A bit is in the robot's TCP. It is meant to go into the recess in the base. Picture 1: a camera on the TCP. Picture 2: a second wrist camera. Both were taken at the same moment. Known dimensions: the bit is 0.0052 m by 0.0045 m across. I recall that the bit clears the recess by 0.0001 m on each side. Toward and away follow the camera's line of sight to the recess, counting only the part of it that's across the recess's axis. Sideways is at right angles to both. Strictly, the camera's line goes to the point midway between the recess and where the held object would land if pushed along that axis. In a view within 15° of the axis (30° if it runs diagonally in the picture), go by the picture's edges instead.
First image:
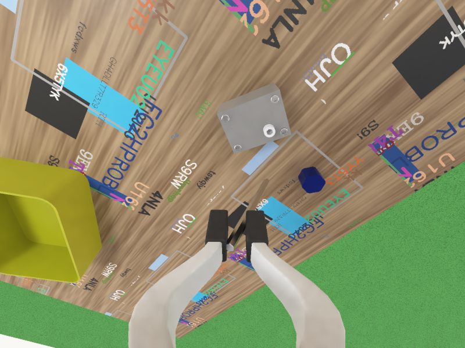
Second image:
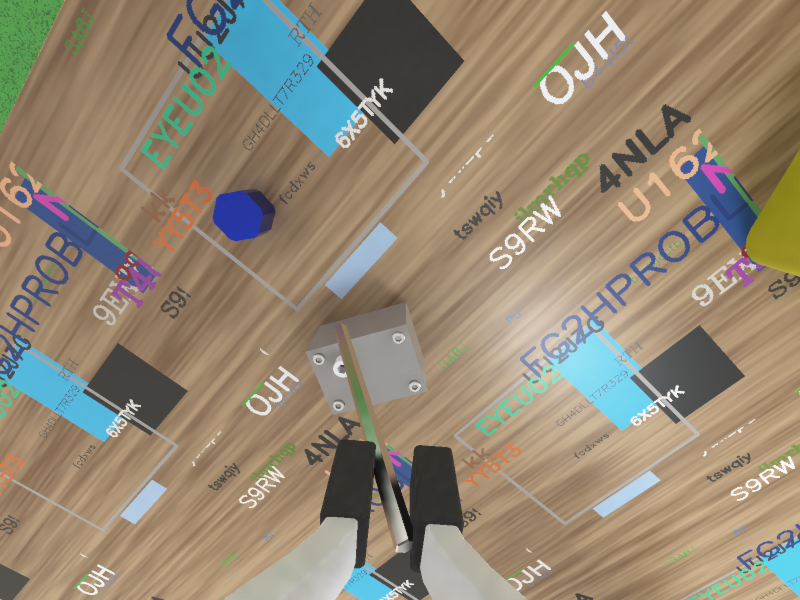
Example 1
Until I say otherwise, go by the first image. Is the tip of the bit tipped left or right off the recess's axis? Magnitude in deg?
Right, 16°
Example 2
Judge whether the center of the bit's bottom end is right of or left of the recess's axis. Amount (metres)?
Left, 0.012 m
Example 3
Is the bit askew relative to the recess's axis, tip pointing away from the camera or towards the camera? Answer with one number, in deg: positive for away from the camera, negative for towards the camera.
16
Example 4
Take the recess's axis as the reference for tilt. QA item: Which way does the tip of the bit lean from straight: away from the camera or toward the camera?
The tip leans 16° away from the camera.
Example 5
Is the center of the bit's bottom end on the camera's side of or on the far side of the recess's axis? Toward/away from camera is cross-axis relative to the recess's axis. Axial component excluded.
Far side
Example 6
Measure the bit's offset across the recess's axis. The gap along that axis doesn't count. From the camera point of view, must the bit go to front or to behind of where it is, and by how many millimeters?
To front, 31 mm
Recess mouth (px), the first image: [269, 132]
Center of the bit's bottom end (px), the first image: [266, 181]
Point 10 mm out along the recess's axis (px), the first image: [271, 136]
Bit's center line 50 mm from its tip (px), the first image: [249, 212]
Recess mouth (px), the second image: [342, 369]
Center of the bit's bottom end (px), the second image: [340, 328]
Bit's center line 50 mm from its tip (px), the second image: [369, 425]
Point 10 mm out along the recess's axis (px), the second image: [338, 380]
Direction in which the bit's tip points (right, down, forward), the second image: [-0.30, -0.49, 0.82]
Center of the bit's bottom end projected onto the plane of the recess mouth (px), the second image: [349, 307]
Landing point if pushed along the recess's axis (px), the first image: [263, 166]
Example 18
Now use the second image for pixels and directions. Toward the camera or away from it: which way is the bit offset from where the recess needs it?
Toward
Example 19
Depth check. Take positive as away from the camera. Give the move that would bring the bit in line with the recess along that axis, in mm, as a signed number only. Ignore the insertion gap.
+32
